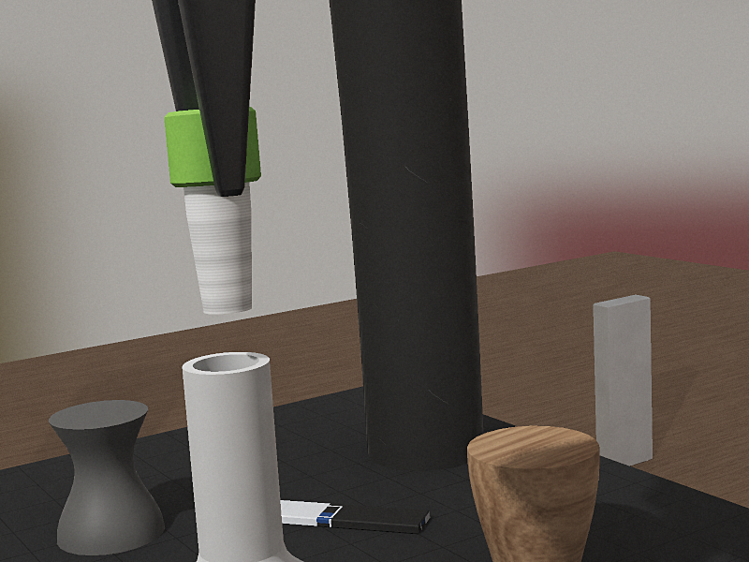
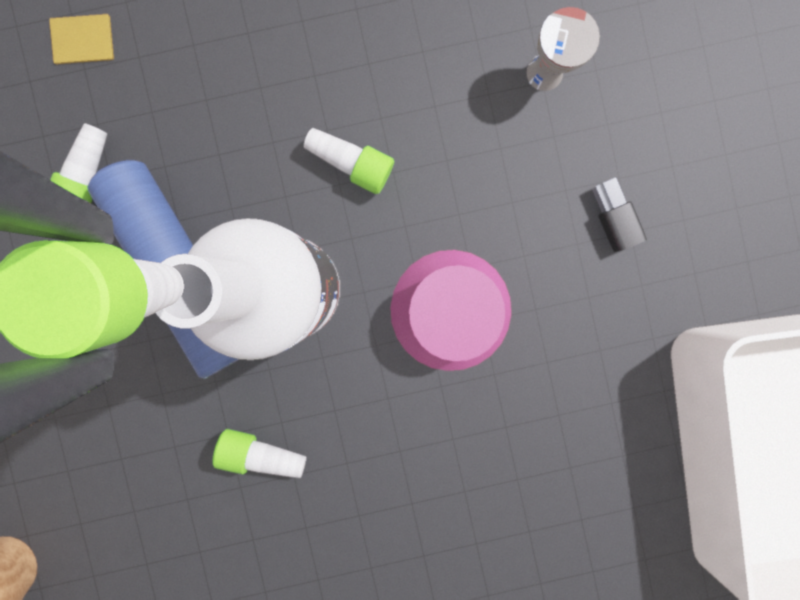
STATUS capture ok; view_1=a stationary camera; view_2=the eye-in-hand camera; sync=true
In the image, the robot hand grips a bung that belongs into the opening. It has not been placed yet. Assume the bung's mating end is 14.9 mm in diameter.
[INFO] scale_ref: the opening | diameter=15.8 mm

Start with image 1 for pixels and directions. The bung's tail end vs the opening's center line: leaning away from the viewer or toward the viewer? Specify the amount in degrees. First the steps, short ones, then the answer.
If it were straight, the bung would be seen about 79° from end-on
It's seen about 82° from end-on
Its tail end leans 82 - 79 = 3° away from the viewer, so its tip points toward the viewer
=> away, 3°
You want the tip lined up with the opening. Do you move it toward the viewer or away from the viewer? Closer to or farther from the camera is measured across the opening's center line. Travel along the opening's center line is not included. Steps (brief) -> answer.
Image 1: tip at x=227, y=310, opening at x=226, y=362
Image 2: tip at x=161, y=285, opening at x=185, y=291
Let g be the gap along the axis, d the offset away from image 1's camera, and s the offset to the right in image 1
s ≈ 1.5 mm
In image 1 it looks 12.2 mm out along the axis: 0.97 g + 0.24 d = 12.2
In image 2 it looks -1.6 mm across the axis (down is positive): 0.97 d - 0.23 s = -1.6
Solving: g = 12.9 mm, d = -1.3 mm
=> away
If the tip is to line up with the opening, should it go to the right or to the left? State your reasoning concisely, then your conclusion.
Tip at x=227, y=310, opening at x=226, y=362
Gap along the axis ≈ 12.9 mm
Pushed straight in, it lands at x=232, y=363
Its miss has a component of 6.2 px to the right
Scale that way ≈ 4.26 px/mm
Offset = 6.2 / 4.26 = 1.5 mm
=> left
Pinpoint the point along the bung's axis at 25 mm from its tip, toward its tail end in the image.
x=218, y=203
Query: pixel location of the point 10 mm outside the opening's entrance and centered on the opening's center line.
x=222, y=321
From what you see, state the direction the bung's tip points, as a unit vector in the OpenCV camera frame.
[0.07, 0.99, 0.13]
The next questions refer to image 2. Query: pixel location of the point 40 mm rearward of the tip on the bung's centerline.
x=68, y=298
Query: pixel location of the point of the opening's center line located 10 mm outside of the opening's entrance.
x=170, y=291
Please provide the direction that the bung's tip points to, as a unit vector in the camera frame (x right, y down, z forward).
[-0.01, -0.08, 1.00]
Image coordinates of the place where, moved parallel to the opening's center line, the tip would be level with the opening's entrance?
x=181, y=285
